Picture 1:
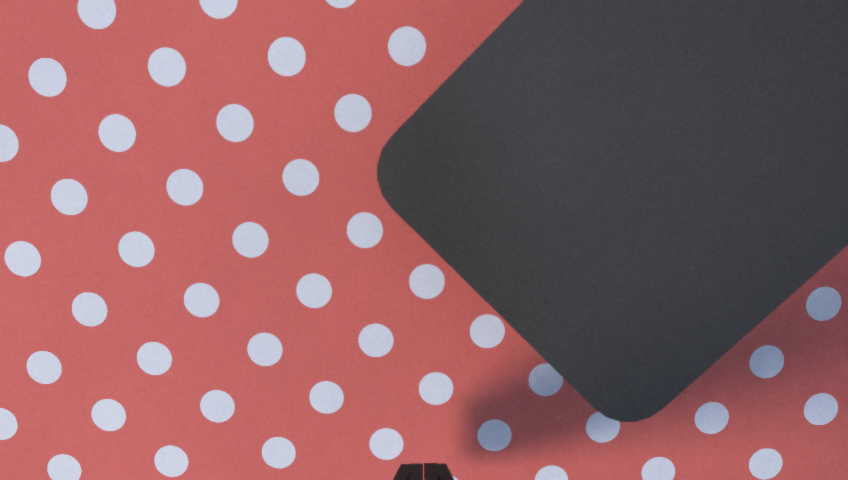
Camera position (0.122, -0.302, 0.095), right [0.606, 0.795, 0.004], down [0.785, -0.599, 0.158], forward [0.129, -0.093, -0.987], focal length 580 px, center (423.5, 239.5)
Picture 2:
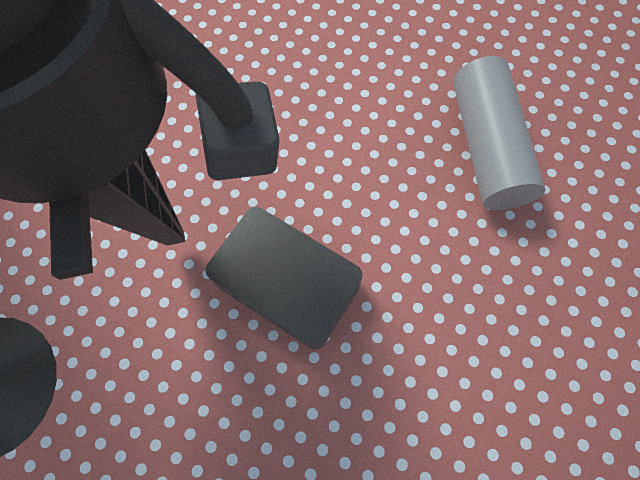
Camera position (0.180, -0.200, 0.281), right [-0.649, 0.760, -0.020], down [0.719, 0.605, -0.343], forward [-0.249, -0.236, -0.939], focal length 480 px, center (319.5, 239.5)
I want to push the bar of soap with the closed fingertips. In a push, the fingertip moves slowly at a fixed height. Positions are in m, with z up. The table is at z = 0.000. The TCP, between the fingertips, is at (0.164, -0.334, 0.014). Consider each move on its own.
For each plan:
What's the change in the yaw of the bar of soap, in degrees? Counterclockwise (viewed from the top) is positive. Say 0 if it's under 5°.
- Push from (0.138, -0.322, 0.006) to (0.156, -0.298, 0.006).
19
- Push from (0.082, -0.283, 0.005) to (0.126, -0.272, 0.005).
0
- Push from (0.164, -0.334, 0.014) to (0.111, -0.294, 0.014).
-30
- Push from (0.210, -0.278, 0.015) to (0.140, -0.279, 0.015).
-28
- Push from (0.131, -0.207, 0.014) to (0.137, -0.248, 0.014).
0
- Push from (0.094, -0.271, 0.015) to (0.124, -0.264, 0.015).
-11
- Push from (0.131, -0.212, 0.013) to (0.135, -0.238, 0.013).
0
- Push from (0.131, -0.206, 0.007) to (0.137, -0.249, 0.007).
0
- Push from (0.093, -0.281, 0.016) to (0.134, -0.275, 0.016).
15
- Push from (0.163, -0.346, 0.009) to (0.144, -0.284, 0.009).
0
